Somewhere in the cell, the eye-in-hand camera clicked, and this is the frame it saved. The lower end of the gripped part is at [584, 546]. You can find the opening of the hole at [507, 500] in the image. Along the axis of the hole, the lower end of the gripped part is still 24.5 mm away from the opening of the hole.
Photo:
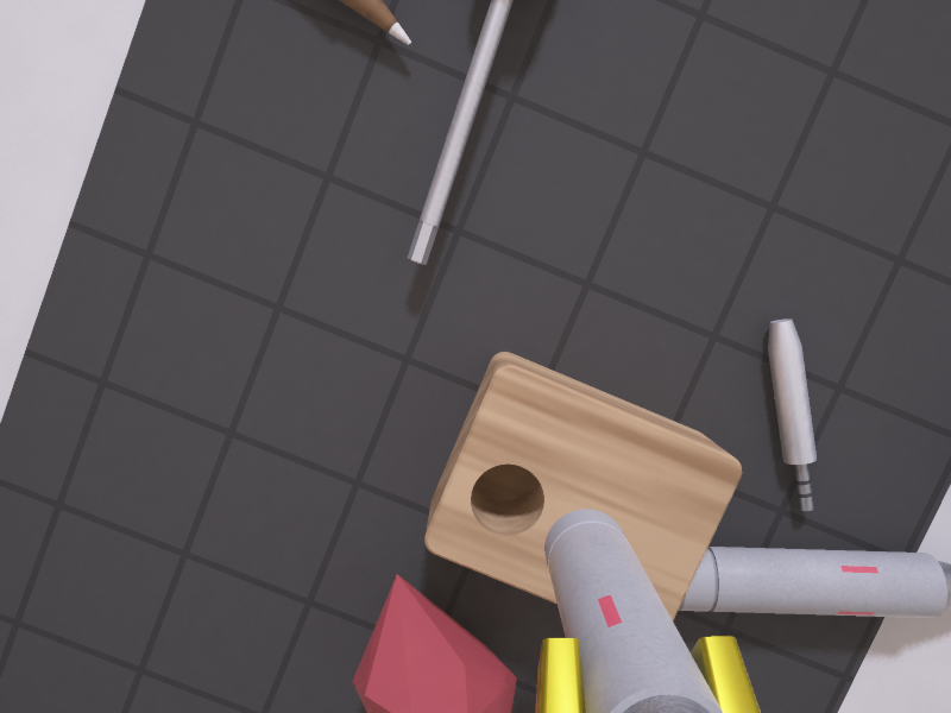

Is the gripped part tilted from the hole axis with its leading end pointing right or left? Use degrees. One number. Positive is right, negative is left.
0

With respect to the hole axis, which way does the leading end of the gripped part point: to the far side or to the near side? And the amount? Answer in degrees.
Near side, 1°

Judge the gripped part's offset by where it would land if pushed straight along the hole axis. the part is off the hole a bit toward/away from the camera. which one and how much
away, 6 mm

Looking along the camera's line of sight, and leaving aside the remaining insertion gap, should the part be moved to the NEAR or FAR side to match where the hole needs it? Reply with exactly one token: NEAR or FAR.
NEAR

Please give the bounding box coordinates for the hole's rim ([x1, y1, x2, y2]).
[470, 464, 544, 535]

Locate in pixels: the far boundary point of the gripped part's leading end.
[593, 579]

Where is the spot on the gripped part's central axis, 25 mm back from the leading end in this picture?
[605, 599]

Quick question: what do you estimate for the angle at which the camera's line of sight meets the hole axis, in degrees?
17°

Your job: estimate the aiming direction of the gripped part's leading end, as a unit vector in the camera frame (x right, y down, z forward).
[0.00, -0.13, 0.99]

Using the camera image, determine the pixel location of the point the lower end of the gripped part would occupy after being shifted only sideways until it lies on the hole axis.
[512, 536]

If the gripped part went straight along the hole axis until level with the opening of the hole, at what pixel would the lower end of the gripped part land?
[569, 509]

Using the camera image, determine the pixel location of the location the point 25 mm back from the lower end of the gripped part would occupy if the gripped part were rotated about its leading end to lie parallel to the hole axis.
[605, 598]
